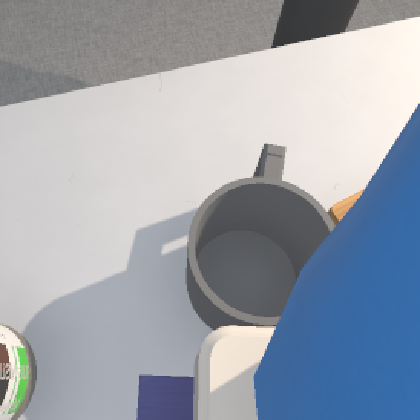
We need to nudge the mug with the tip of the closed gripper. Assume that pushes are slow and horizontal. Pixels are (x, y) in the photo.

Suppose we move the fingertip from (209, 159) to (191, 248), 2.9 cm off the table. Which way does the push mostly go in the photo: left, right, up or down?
down

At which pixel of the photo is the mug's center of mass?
(252, 258)

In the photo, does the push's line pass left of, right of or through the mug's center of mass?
Left of it

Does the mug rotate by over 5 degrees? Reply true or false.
true
